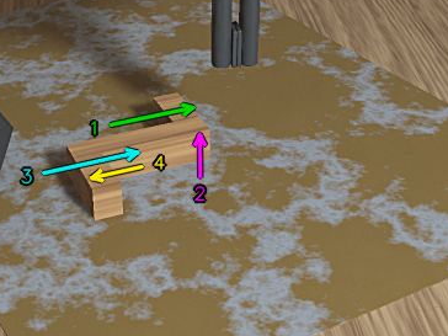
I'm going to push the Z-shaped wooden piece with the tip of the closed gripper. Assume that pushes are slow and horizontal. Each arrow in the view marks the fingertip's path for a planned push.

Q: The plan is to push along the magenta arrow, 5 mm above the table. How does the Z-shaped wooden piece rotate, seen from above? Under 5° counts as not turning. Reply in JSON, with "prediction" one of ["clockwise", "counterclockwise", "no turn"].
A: {"prediction": "counterclockwise"}
